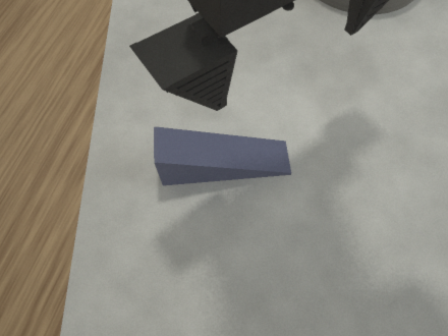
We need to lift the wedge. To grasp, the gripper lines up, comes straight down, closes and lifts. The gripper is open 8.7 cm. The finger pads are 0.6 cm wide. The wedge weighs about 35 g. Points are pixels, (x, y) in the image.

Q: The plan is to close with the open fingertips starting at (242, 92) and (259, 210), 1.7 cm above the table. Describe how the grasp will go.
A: The fingers miss it, and close on air.
